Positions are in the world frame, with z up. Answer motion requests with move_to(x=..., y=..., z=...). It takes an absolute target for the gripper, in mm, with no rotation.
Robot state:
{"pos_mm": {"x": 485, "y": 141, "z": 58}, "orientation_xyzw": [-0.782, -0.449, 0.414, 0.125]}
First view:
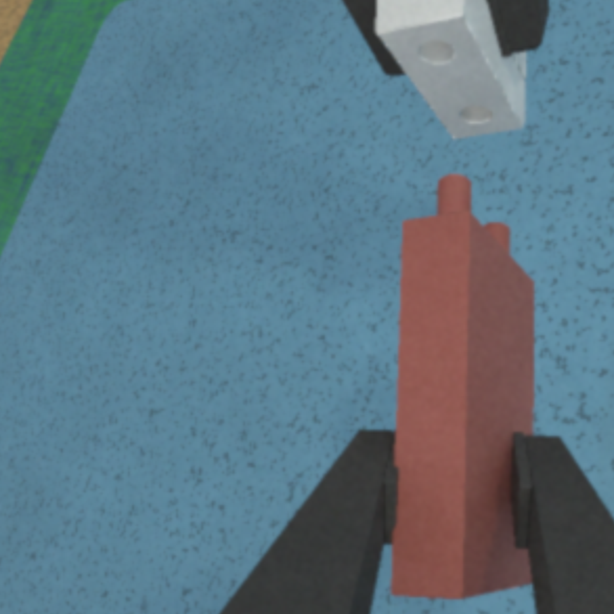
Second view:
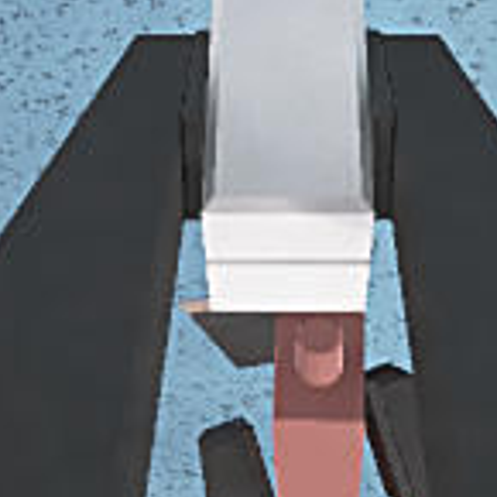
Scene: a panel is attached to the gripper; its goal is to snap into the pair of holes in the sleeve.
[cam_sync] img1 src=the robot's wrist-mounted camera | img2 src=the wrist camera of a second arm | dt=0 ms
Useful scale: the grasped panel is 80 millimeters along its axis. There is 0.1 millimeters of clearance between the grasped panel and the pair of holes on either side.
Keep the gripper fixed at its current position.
move_to(x=485, y=141, z=58)
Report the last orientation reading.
[-0.782, -0.449, 0.414, 0.125]
